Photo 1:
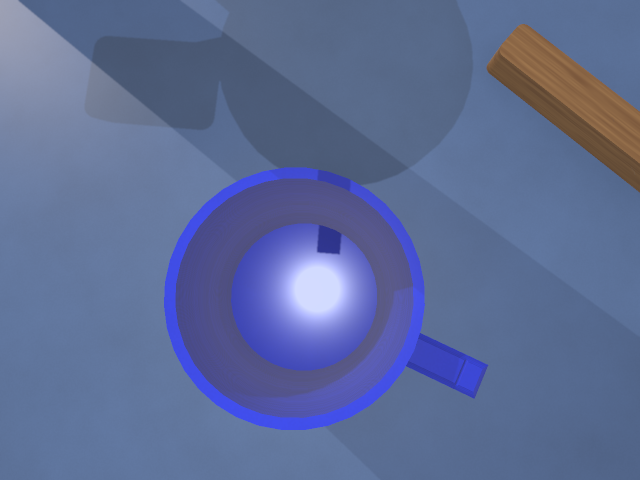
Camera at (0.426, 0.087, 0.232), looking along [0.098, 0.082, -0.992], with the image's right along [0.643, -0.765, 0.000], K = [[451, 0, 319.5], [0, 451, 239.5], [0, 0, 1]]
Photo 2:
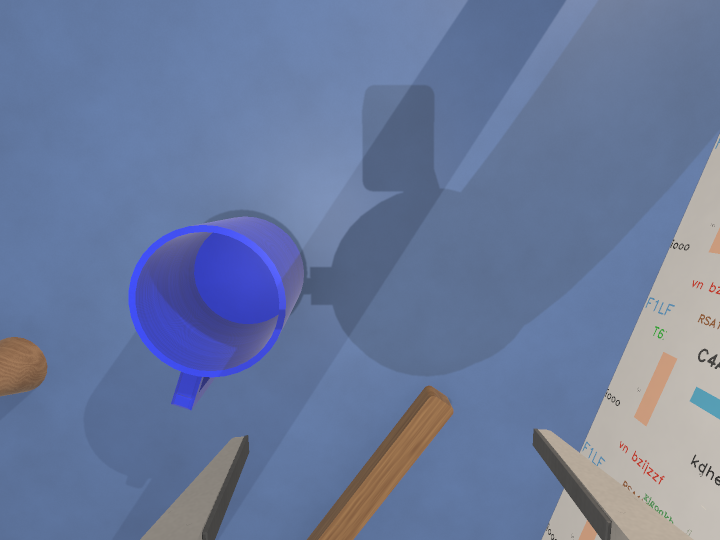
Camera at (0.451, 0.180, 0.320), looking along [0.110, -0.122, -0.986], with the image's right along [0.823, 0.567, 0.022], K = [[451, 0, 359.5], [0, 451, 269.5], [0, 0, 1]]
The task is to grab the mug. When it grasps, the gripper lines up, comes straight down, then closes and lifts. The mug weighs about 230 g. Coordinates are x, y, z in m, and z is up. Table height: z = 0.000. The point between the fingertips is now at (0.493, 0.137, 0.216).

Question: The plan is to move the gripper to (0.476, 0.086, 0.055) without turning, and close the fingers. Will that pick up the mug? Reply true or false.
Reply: false
